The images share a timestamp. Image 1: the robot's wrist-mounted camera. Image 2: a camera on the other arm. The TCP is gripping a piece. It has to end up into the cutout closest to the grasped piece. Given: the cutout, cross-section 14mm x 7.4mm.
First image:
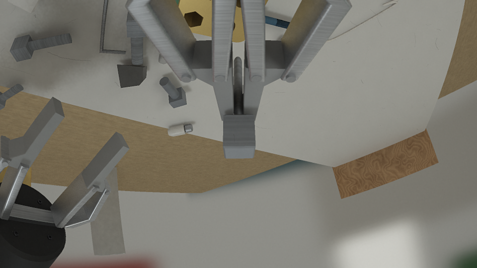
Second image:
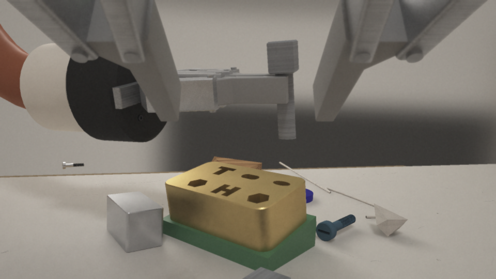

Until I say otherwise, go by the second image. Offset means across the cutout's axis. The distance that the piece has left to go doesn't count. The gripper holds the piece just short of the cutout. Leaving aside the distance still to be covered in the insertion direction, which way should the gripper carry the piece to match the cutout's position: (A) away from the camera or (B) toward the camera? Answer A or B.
B
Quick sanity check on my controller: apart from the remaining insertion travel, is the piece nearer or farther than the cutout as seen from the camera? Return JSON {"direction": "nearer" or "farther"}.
{"direction": "farther"}
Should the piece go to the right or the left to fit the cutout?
It should go to the left.
